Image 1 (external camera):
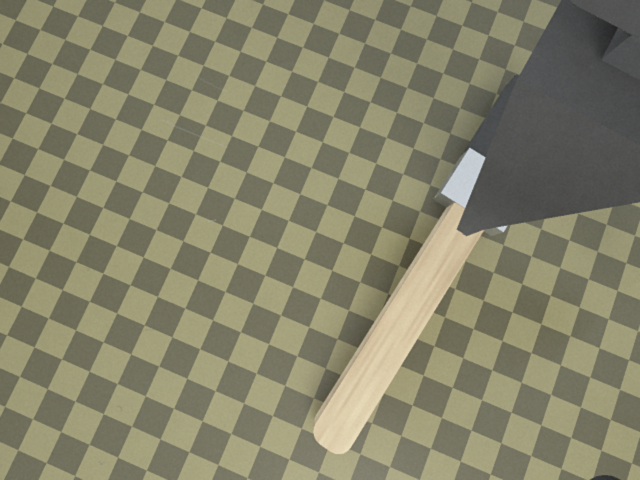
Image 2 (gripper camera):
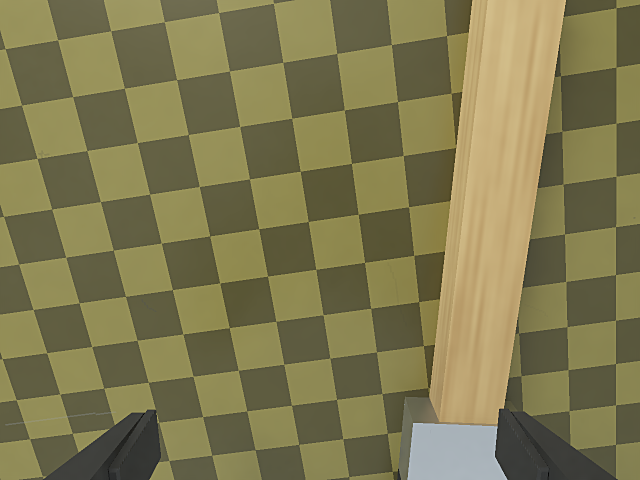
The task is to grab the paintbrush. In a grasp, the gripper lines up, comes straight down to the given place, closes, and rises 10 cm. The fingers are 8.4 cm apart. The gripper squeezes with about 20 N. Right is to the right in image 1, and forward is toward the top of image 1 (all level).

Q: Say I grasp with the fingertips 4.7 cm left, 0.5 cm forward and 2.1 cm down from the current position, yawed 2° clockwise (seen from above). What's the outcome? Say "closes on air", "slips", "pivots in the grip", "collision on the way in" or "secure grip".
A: secure grip
